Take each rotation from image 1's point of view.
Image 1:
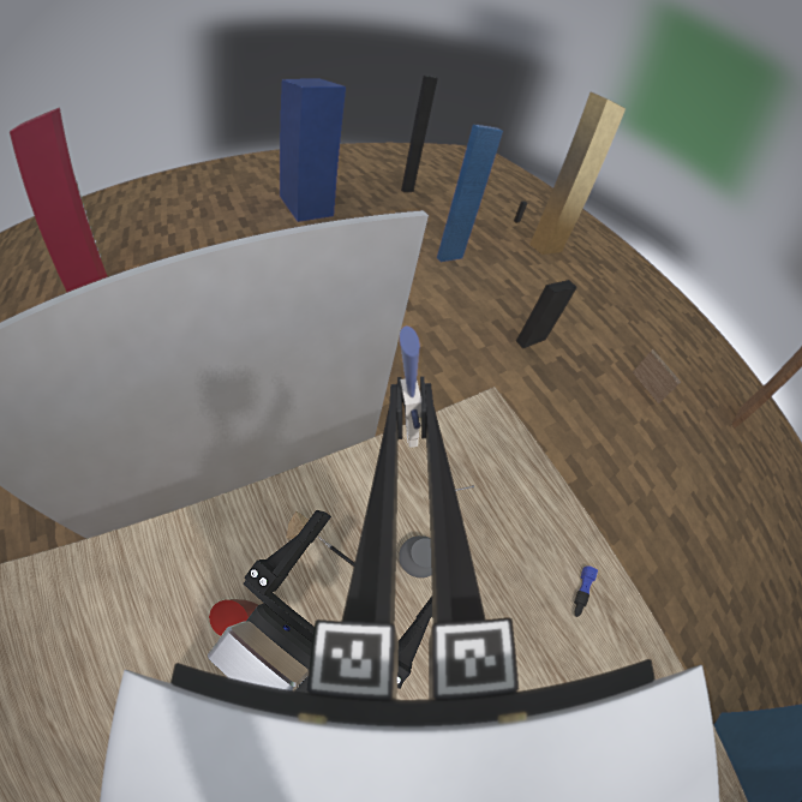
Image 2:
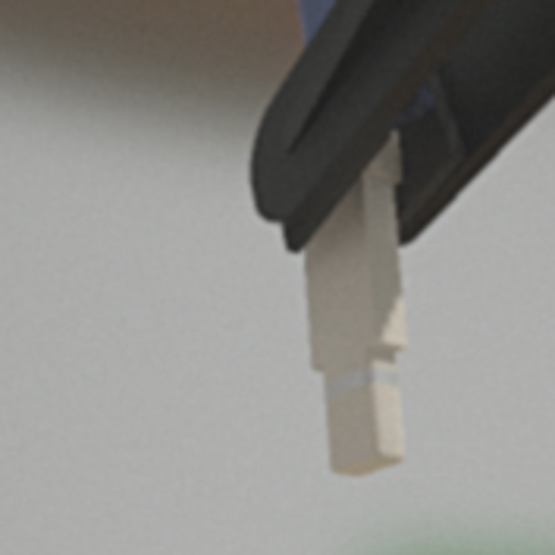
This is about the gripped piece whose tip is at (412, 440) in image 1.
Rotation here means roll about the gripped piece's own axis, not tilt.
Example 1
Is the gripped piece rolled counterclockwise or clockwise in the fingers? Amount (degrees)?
9° counterclockwise
